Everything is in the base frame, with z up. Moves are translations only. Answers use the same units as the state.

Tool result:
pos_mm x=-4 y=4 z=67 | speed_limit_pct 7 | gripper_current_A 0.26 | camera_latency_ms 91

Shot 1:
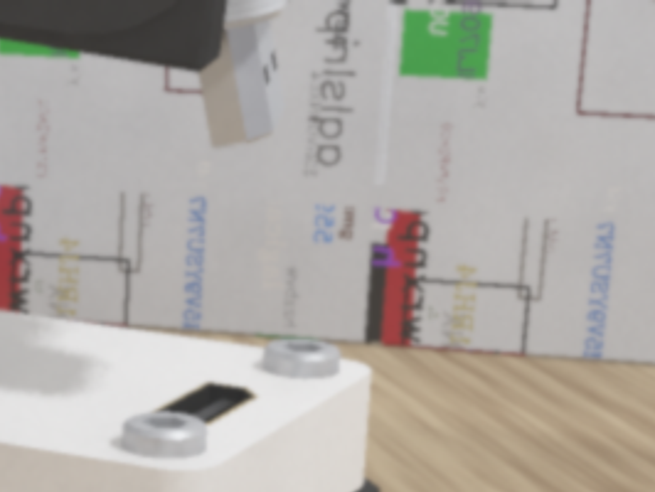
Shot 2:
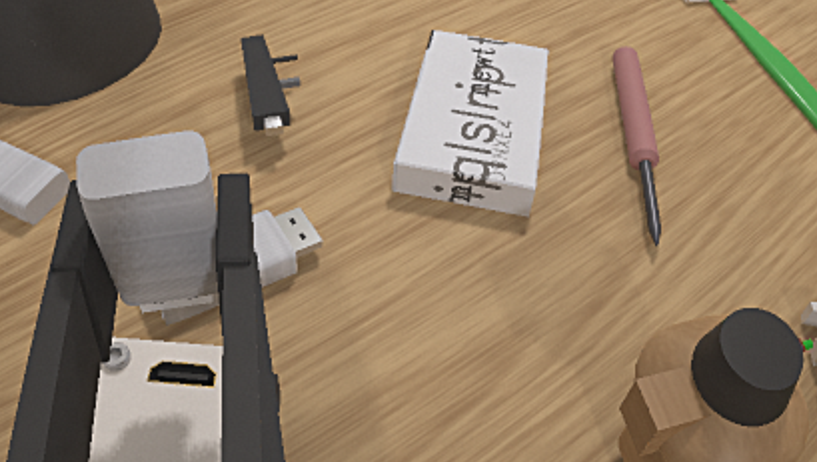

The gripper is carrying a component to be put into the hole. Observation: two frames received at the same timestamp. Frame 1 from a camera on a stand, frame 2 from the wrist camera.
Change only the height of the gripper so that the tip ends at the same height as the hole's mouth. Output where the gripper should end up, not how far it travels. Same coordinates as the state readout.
x=-4 y=4 z=44
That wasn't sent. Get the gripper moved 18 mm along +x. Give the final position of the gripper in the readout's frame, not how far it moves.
x=14 y=4 z=67
